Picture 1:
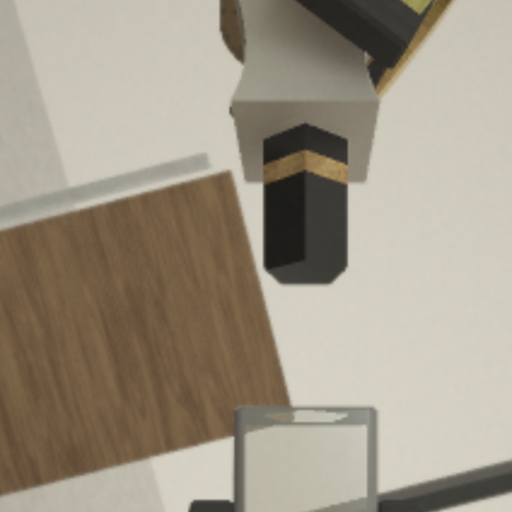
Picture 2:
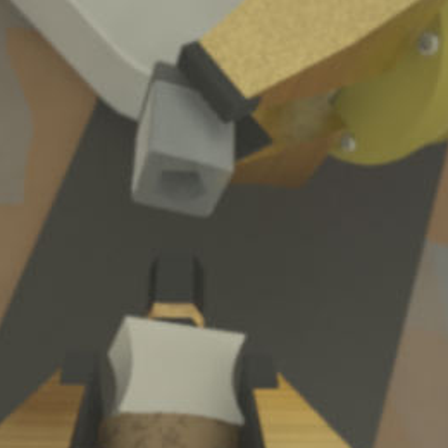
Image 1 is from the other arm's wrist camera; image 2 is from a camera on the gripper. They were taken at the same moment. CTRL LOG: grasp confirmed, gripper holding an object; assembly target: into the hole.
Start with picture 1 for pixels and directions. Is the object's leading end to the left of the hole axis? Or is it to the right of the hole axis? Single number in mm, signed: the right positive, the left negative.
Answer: -0.1
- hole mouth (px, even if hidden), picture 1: [305, 416]
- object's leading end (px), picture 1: [305, 274]
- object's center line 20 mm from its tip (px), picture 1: [305, 123]
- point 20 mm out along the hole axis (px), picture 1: [305, 261]
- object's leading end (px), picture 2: [176, 263]
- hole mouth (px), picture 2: [180, 187]
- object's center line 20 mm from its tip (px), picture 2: [172, 360]
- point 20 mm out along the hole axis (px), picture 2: [176, 271]
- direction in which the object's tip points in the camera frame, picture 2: [0.02, -0.92, 0.38]
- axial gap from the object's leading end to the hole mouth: 18.3 mm
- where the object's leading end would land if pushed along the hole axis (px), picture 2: [180, 187]
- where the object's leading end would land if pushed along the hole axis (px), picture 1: [305, 416]
